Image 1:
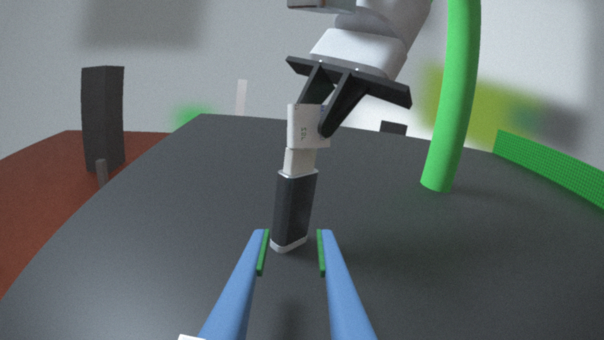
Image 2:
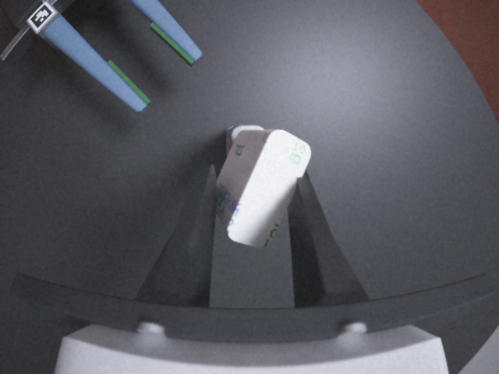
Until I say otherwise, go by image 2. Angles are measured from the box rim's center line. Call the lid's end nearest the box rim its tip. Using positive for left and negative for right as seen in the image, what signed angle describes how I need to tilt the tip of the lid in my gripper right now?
-11°

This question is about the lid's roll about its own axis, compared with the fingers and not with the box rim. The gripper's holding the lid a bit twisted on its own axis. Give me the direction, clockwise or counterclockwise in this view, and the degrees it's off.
Clockwise, 26°

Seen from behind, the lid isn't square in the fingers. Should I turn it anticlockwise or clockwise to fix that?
anticlockwise

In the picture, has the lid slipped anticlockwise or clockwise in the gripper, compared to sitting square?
clockwise

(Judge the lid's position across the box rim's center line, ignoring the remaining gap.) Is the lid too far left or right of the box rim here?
left

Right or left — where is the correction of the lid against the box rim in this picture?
Right

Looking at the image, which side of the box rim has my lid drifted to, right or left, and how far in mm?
Left, 6.2 mm

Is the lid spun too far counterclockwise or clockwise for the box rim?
Clockwise

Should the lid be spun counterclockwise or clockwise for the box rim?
Counterclockwise
